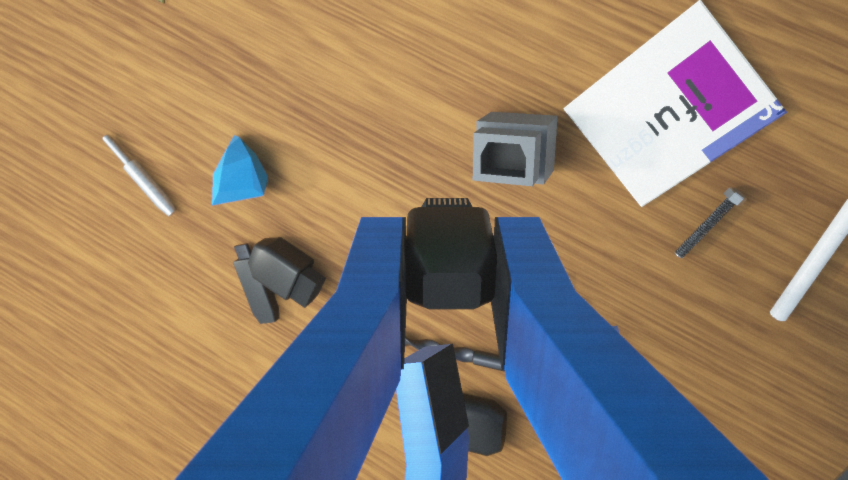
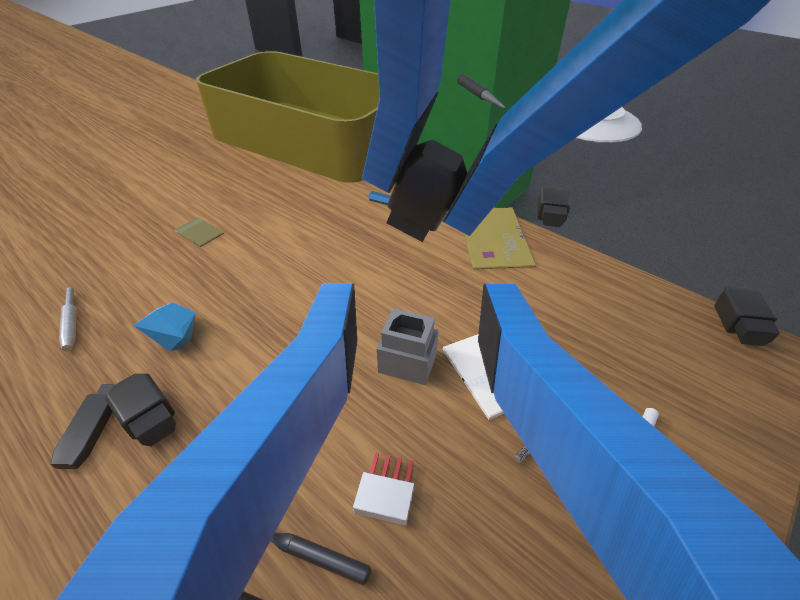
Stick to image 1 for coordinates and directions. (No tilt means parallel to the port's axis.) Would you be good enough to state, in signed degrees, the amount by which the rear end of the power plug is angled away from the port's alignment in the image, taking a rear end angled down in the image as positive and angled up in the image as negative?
+7°
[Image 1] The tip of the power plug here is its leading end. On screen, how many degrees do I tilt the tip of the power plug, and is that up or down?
7°, down
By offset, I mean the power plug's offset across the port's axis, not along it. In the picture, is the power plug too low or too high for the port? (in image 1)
It's too low in the picture.
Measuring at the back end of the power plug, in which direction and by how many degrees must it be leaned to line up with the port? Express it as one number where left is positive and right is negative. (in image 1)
+21°
